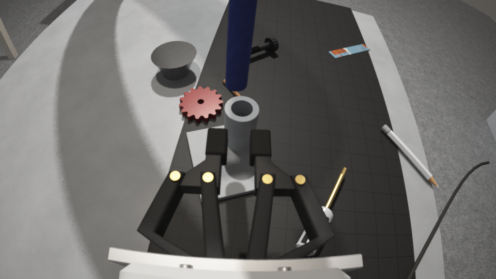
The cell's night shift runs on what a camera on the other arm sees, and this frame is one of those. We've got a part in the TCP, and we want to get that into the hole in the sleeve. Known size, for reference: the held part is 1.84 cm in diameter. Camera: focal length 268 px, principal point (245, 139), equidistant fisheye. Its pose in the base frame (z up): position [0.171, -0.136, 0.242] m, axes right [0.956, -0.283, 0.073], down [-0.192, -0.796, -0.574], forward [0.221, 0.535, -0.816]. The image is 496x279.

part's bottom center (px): (236, 83)
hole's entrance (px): (241, 108)
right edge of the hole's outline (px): (252, 109)
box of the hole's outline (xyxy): [231, 100, 252, 116]
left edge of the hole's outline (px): (231, 107)
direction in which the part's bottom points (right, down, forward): [-0.08, 0.57, 0.82]
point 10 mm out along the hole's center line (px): (242, 100)
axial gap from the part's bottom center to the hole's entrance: 34 mm
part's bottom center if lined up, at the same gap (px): (244, 81)
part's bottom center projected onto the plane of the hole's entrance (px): (234, 110)
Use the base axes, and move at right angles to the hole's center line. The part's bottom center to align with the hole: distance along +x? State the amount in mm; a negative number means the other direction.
8
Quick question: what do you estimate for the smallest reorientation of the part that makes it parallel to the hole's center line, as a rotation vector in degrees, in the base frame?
[0, 0, 0]
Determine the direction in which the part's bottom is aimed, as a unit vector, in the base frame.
[-0.01, 0.01, -1.00]
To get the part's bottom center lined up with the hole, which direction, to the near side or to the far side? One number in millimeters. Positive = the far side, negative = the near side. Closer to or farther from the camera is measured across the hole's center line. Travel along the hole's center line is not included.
4
